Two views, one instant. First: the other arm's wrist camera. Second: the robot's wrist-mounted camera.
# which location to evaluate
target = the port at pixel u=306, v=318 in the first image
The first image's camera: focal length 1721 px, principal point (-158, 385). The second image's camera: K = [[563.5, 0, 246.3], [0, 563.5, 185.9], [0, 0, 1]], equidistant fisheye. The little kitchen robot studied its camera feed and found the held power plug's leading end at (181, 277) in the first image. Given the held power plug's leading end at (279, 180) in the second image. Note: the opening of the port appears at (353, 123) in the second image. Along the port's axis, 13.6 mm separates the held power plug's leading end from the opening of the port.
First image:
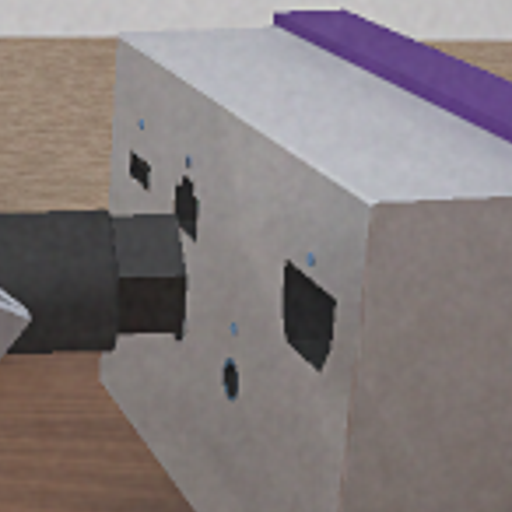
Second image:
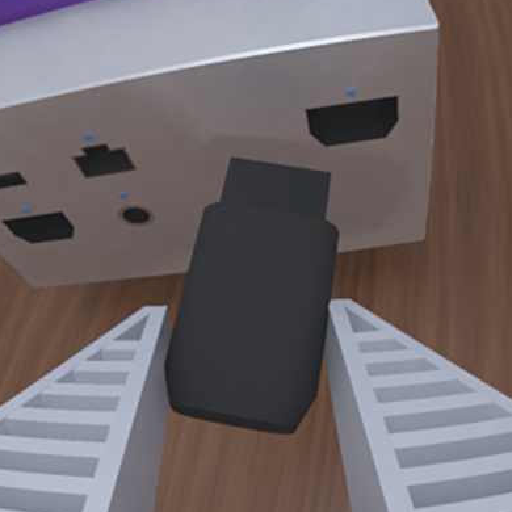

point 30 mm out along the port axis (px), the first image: (105, 329)
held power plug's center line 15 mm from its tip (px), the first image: (82, 280)
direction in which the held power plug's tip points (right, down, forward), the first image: [0.99, -0.02, -0.11]
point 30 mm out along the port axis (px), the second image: (378, 245)
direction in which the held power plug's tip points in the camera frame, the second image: [0.19, -0.83, 0.53]
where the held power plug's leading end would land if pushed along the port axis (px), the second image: (275, 129)
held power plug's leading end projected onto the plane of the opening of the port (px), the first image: (266, 272)
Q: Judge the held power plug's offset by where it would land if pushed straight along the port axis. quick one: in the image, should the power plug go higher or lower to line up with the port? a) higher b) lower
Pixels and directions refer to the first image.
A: b
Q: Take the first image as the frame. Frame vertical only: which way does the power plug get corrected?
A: Toward the bottom
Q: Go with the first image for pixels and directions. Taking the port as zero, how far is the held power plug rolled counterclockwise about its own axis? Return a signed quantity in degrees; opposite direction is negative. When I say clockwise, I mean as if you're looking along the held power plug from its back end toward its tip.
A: -12
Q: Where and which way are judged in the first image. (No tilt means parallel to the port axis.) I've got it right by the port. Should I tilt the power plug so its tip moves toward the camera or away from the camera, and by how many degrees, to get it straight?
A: Tip away from the camera, 13°
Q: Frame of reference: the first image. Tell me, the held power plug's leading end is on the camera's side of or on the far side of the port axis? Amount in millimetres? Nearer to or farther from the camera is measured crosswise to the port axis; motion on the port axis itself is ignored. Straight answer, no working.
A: 14.8 mm to the far side
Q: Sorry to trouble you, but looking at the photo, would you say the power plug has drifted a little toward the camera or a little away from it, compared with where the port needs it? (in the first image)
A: away
